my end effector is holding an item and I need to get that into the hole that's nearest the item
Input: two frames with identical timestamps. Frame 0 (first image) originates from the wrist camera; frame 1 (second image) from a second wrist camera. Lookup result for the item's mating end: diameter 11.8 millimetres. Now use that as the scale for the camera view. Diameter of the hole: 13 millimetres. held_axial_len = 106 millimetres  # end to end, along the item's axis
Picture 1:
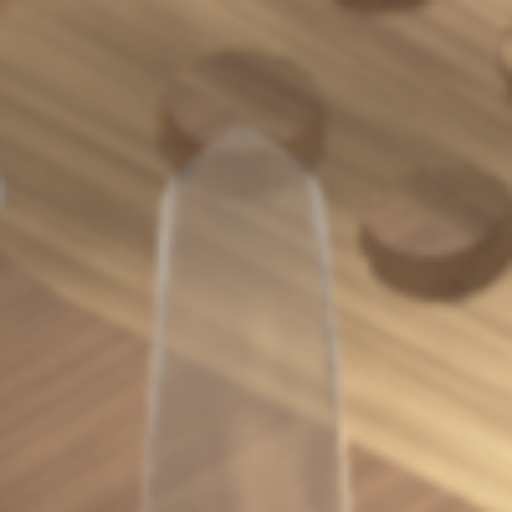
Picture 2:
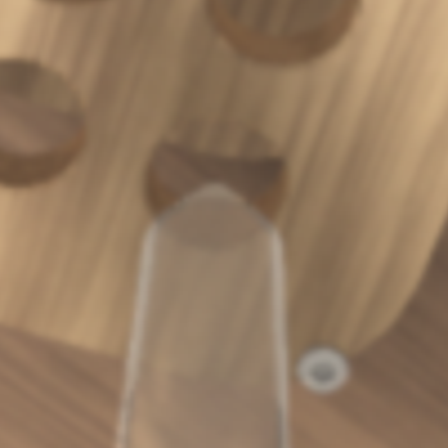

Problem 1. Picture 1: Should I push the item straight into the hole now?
Yes. It's lined up and straight, so push it straight in.
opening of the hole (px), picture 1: [242, 127]
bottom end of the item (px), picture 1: [242, 142]
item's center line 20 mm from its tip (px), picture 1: [244, 291]
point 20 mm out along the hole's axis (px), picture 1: [244, 272]
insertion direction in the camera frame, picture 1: [-0.06, -0.43, 0.90]
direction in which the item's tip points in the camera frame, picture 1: [-0.06, -0.43, 0.90]
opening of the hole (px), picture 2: [216, 185]
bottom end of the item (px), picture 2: [215, 197]
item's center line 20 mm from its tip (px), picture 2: [209, 320]
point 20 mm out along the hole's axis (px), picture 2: [209, 304]
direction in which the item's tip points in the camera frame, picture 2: [0.02, -0.37, 0.93]
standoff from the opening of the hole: 2.3 mm
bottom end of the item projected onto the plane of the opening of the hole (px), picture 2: [216, 185]
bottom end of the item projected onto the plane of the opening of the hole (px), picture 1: [242, 127]

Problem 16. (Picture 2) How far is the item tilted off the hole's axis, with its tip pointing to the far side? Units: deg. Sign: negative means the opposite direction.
0
